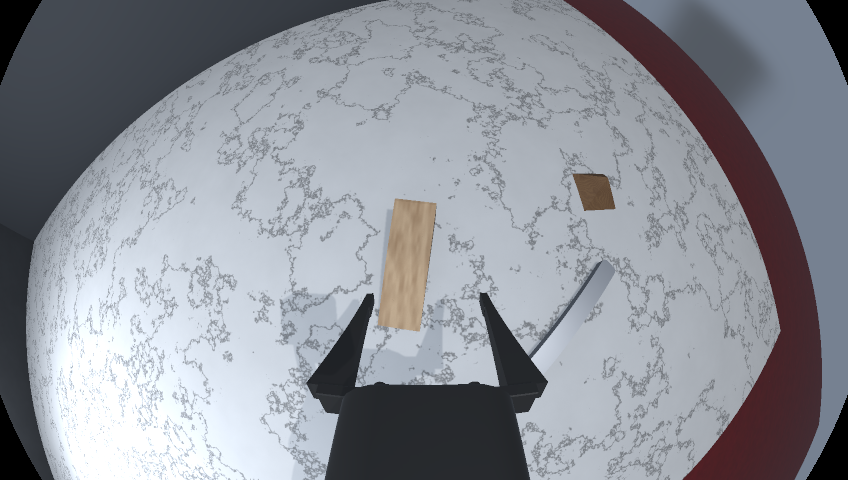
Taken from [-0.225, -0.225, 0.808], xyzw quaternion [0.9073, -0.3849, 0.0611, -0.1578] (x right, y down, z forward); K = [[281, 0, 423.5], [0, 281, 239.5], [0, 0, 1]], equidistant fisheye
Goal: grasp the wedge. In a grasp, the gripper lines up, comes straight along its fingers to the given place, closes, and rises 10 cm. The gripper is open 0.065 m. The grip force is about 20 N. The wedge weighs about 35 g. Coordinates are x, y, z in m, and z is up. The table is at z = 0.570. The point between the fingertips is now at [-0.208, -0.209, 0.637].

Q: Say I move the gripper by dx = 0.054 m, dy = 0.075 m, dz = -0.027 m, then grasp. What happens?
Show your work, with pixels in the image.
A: Open fingertips: [367, 189] and [447, 188]
Their height above the table: 0.040 m
Way in: clear.
Between the pads: nothing. They close 0.015 m to the side of it.
Answer: The fingers miss it, and close on air.
